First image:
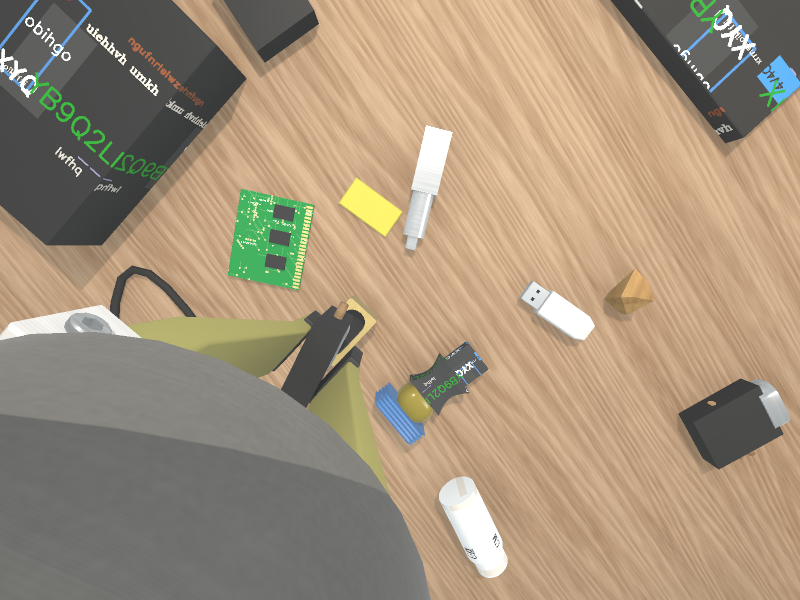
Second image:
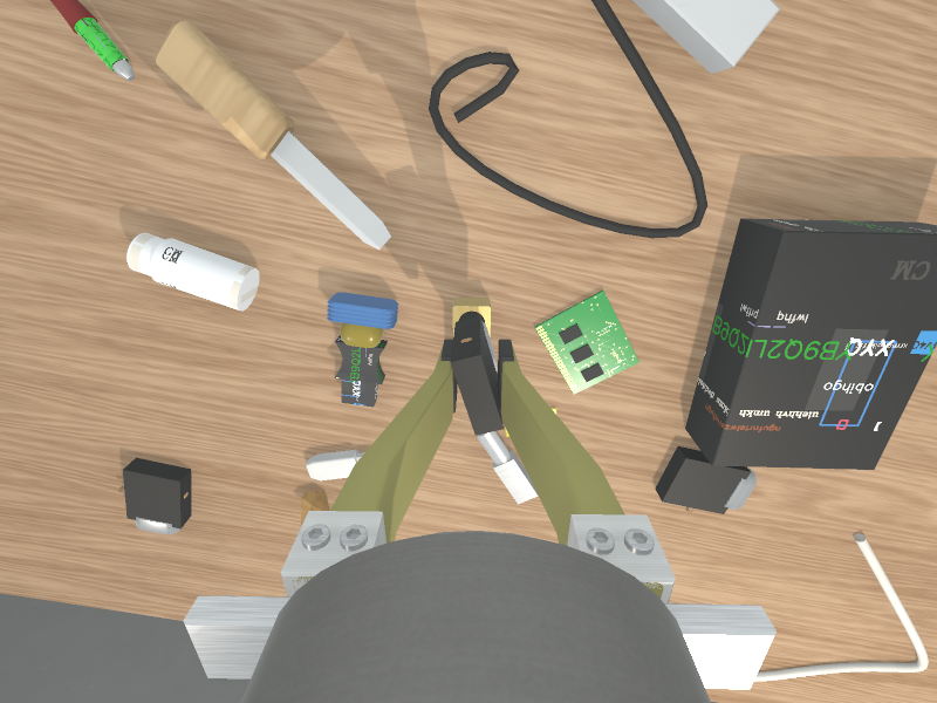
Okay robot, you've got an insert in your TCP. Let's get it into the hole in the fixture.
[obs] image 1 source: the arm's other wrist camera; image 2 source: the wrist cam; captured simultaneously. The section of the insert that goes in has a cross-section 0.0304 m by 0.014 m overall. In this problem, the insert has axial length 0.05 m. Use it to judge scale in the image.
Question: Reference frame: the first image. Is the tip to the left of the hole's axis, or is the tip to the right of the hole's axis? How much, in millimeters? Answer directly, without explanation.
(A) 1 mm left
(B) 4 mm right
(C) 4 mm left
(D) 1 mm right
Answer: C
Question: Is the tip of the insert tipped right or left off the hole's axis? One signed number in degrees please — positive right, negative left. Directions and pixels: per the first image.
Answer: 0
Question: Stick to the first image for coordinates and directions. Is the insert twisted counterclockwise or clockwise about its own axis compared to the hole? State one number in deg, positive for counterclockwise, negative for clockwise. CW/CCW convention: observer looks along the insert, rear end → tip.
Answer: +16
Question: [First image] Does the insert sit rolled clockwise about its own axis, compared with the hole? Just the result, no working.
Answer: no
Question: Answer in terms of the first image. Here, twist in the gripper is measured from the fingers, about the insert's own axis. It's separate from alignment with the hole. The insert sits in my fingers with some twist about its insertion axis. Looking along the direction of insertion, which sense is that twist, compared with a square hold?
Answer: Counterclockwise
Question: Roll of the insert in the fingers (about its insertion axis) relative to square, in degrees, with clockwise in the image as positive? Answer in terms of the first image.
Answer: -16°
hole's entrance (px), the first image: (342, 332)
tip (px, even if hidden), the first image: (330, 338)
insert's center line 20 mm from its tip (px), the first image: (322, 348)
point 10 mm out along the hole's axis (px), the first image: (339, 336)
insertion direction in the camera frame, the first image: [-0.01, -0.14, 0.99]
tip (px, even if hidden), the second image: (478, 345)
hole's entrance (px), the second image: (471, 338)
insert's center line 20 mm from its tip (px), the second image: (477, 363)
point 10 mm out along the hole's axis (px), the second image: (471, 346)
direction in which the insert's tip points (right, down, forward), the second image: [0.02, -0.43, 0.90]
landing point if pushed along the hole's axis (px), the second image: (478, 333)
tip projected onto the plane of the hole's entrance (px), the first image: (334, 331)
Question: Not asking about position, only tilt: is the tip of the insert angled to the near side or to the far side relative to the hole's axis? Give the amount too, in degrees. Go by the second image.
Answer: 0°
